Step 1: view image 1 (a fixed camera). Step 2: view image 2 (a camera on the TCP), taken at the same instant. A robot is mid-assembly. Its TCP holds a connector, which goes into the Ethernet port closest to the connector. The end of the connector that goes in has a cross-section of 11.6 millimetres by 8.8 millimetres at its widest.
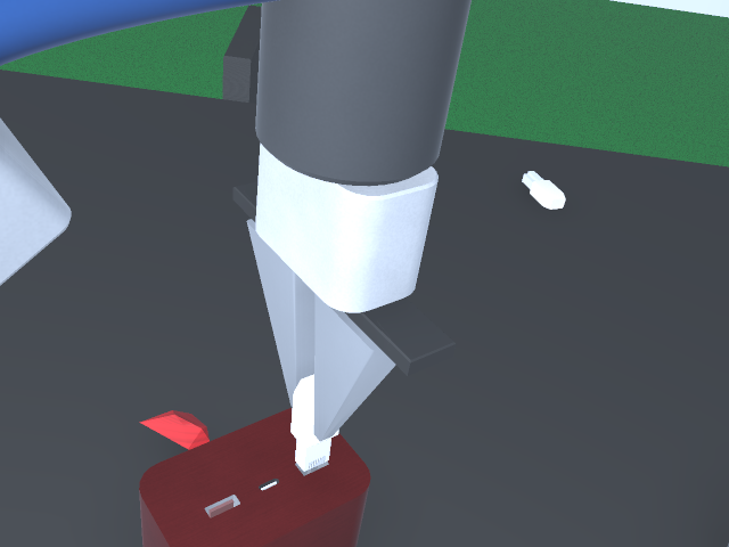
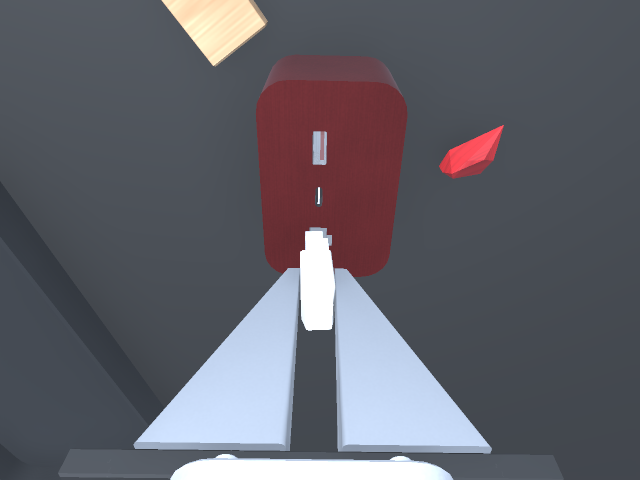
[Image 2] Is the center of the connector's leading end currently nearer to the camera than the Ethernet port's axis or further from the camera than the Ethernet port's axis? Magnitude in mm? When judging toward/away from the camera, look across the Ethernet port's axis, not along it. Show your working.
Image 2: tip at (313, 242), Ethernet port at (318, 240)
Image 1: tip at (311, 460), Ethernet port at (312, 464)
Let g be the gap along the axis, d the offset away from image 2's camera, and s the offset to the right in image 2
s ≈ -1.8 mm
In image 2 it looks 1.2 mm out along the axis: 0.56 g + 0.83 d + 0.01 s = 1.2
In image 1 it looks -0.2 mm across the axis (right is positive): 0.78 d - 0.62 s = -0.2
Solving: g = 4.7 mm, d = -1.7 mm
Answer: nearer, 1.7 mm
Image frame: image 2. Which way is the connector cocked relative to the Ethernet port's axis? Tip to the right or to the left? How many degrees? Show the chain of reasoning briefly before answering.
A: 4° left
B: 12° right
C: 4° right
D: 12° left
Tip at (313, 242)
30 mm back along its center line: (317, 293)
If it were straight, that would be at (311, 292)
The difference has a component of 5.7 px to the right
At about 2.93 px/mm, that's 5.7 / 2.93 = 1.9 mm
Its back end leans asin(1.9 / 30) = 4° that way, so its tip points to the left
Answer: A
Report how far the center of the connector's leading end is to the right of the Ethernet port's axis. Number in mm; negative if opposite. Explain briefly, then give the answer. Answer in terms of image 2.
Tip at (313, 242), Ethernet port at (318, 240)
Gap along the axis ≈ 4.7 mm
Pushed straight in, it lands at (313, 236)
Its miss has a component of 4.4 px to the left
Scale that way ≈ 2.45 px/mm
Offset = 4.4 / 2.45 = 1.8 mm
Answer: -1.8
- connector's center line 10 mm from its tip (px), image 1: (313, 442)
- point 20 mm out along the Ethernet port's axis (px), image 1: (316, 429)
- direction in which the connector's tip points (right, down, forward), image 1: [-0.11, 0.84, 0.53]
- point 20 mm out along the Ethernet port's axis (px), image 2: (317, 270)
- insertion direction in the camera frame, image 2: [0.00, -0.56, 0.83]
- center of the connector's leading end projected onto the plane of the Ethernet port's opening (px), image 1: (310, 468)
